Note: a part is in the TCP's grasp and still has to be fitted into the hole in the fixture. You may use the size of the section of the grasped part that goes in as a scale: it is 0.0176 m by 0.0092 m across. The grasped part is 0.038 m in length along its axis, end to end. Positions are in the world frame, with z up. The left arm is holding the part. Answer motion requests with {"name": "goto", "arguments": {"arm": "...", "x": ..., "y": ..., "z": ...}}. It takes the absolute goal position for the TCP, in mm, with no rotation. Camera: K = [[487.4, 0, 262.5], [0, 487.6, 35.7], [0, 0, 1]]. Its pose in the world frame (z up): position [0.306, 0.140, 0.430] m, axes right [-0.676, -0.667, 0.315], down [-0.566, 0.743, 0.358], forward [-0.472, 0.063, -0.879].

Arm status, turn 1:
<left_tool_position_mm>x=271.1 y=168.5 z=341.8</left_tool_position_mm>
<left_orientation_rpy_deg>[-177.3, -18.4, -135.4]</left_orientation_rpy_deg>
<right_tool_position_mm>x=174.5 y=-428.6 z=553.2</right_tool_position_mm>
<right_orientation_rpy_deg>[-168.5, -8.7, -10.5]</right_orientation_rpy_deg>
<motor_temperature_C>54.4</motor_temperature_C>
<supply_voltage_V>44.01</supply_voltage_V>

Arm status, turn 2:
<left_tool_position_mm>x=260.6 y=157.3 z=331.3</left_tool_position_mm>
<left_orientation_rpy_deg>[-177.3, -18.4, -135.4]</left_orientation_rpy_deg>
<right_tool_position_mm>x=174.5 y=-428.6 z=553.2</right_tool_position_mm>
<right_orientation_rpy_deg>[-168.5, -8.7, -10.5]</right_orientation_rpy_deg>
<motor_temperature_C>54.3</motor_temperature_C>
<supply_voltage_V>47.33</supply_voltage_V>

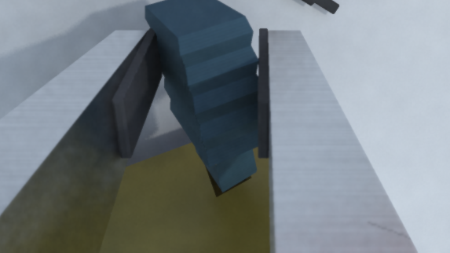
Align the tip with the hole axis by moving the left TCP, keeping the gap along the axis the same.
{"name": "goto", "arguments": {"arm": "left", "x": 260.6, "y": 157.3, "z": 323.8}}
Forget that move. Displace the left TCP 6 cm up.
{"name": "goto", "arguments": {"arm": "left", "x": 260.6, "y": 157.3, "z": 391.3}}
